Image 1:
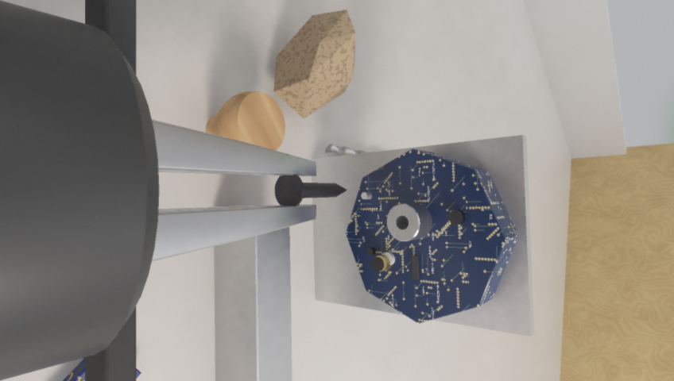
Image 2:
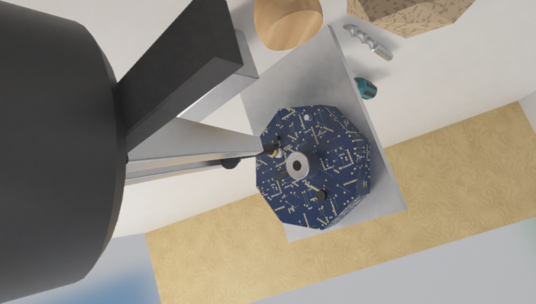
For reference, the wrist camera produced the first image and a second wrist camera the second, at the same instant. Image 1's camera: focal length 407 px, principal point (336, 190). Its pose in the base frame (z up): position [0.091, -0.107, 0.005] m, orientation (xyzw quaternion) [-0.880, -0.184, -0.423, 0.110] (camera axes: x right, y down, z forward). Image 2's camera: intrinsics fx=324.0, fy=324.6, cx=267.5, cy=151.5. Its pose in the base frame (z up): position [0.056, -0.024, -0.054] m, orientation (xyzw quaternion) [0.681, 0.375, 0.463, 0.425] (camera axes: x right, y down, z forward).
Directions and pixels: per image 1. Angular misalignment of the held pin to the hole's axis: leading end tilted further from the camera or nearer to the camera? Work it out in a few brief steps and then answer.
If it were straight, the held pin would be seen about 37° from end-on
It's seen about 33° from end-on
Its tail end leans 37 - 33 = 4° nearer to the camera, so its leading end points further from the camera
Answer: further

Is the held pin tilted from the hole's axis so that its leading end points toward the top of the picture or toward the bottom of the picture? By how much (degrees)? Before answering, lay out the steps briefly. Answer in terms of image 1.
Leading end at (345, 190)
30 mm back along its center line: (292, 190)
If it were straight, that would be at (288, 189)
The difference has a component of 1.1 px toward the bottom of the picture
At about 3.21 px/mm, that's 1.1 / 3.21 = 0.3 mm
Its tail end leans asin(0.3 / 30) = 1° that way, so its leading end points toward the top of the picture
Answer: up, 1°

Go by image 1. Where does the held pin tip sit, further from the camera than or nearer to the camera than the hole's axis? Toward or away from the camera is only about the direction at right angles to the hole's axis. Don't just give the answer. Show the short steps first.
Image 1: leading end at (345, 190), hole at (402, 222)
Image 2: leading end at (277, 147), hole at (296, 165)
Let g be the gap along the axis, d the offset away from image 1's camera, and s the offset downward in image 1
s ≈ -14.0 mm
In image 1 it looks 18.8 mm out along the axis: 0.49 g + 0.87 d + 0.07 s = 18.8
In image 2 it looks -9.6 mm across the axis (down is positive): -0.96 d + 0.28 s = -9.6
Solving: g = 29.9 mm, d = 5.9 mm
Answer: further

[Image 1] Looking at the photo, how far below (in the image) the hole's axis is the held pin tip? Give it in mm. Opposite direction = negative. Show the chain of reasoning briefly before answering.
Leading end at (345, 190), hole at (402, 222)
Gap along the axis ≈ 30.0 mm
Pushed straight in, it lands at (388, 190)
Its miss has a component of 33.2 px toward the top of the picture
Scale that way ≈ 2.36 px/mm
Offset = 33.2 / 2.36 = 14.1 mm
Answer: -14.1
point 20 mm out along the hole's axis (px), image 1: (376, 225)
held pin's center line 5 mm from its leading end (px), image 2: (271, 148)
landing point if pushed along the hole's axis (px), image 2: (312, 145)
